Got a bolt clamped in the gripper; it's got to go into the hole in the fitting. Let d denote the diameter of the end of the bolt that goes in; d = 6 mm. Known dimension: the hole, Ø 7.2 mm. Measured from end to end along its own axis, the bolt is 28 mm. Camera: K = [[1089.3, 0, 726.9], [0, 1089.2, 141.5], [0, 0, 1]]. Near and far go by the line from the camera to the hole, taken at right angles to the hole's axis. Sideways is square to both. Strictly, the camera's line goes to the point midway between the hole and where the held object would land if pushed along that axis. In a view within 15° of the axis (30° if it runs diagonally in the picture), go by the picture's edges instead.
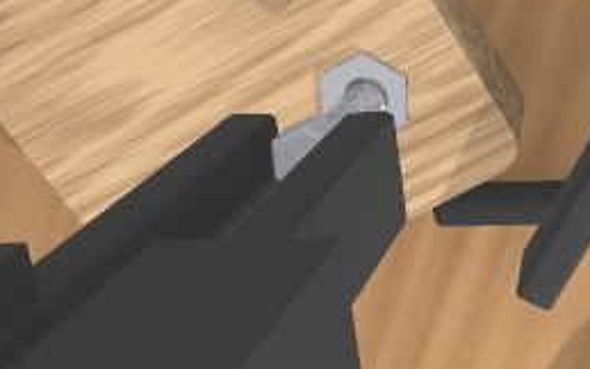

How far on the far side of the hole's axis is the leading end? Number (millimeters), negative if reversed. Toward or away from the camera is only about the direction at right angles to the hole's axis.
-3.9
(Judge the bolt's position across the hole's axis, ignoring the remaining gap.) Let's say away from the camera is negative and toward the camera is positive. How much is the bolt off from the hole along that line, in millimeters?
+3.9 mm
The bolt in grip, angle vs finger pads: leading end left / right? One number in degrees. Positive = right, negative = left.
0
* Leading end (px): x=366, y=100
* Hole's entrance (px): x=364, y=98
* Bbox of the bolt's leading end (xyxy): [348, 83, 384, 117]
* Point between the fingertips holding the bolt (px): x=319, y=169
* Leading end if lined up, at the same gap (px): x=352, y=118
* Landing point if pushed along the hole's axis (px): x=378, y=81
